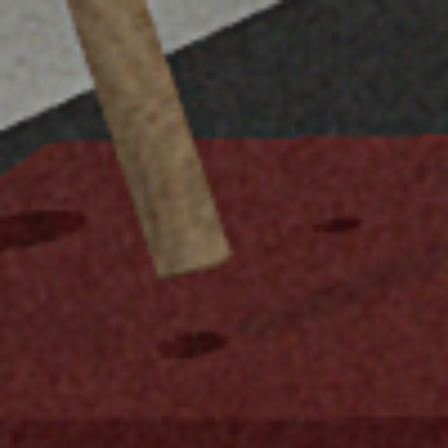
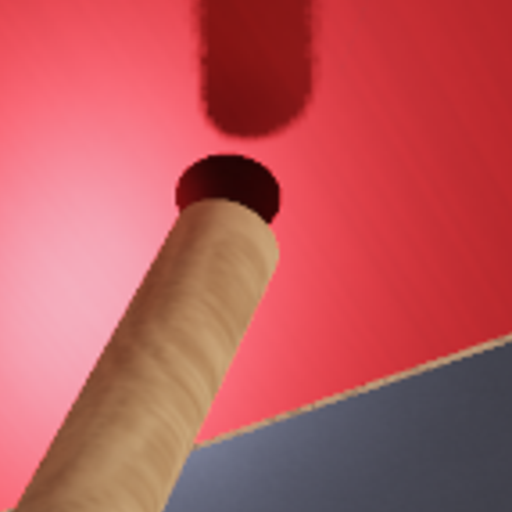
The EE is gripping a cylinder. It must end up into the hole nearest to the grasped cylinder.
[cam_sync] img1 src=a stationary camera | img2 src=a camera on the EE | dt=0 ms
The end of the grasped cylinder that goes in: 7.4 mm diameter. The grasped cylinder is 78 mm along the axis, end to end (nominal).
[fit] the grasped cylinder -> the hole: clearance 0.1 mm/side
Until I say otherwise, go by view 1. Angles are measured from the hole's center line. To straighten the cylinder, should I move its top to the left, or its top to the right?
Top to the right

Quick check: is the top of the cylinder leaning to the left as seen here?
Yes.

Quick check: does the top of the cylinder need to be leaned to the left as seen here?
No.

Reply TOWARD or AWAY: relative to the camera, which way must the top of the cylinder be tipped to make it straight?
TOWARD

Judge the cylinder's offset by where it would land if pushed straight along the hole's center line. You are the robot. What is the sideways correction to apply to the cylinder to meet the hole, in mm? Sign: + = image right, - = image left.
-1.8 mm

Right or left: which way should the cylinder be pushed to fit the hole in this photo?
It should be pushed to the left.

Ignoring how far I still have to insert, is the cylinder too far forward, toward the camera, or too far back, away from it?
It's too far back.

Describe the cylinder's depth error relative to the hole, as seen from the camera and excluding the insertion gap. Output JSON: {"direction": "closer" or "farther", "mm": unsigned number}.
{"direction": "farther", "mm": 0.6}

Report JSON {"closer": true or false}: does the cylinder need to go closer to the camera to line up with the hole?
{"closer": true}
